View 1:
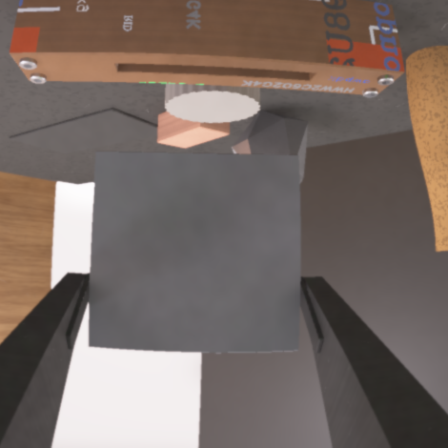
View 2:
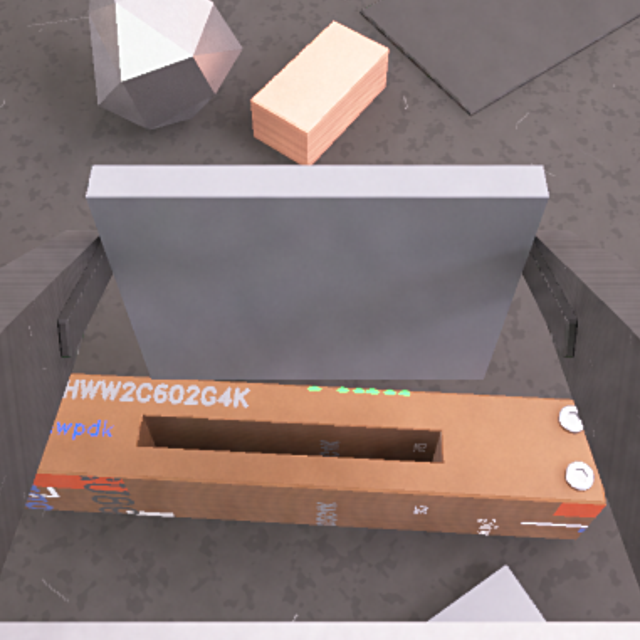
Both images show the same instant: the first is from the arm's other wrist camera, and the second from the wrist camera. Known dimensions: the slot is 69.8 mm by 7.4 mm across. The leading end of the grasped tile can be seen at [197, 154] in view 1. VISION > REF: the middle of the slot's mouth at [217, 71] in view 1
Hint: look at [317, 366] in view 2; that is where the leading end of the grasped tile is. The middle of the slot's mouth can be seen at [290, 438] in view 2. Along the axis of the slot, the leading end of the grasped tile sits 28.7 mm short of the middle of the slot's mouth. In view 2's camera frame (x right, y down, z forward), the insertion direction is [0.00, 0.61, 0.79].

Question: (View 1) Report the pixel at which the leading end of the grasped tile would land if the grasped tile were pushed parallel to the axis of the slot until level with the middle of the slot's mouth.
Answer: [198, 76]

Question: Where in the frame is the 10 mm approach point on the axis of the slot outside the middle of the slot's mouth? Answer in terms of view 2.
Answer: [288, 421]

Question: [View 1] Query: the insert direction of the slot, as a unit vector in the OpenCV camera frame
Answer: [0.02, -0.97, 0.23]

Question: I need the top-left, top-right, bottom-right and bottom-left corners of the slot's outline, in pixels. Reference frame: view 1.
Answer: [115, 63], [316, 73], [309, 81], [117, 72]

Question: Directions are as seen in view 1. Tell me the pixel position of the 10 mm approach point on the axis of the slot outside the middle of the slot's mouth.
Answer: [217, 98]

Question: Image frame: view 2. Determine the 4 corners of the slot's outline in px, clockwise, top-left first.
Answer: [142, 414], [441, 430], [442, 462], [136, 445]

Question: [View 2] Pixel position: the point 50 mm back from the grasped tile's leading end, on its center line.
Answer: [317, 236]

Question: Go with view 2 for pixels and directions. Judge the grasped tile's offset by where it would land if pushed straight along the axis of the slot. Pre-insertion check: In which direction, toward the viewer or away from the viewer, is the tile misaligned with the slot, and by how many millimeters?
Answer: Away from the viewer, 4 mm

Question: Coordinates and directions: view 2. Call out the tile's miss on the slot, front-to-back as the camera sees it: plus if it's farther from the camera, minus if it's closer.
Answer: +4 mm

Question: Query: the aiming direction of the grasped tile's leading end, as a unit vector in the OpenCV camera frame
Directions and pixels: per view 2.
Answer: [0.00, 0.61, 0.79]

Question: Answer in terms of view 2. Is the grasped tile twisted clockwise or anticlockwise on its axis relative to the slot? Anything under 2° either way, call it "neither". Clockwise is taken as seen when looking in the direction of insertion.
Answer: Anticlockwise

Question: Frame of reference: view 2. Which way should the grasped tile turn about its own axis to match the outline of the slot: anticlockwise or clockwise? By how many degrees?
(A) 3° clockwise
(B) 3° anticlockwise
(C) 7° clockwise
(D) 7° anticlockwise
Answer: A

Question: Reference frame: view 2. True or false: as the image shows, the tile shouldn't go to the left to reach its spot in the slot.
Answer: False

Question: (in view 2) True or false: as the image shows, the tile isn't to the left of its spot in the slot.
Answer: True

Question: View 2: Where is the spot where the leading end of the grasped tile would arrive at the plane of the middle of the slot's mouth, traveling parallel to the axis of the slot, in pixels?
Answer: [317, 418]

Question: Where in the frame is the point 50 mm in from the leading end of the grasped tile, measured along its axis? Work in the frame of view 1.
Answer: [194, 305]
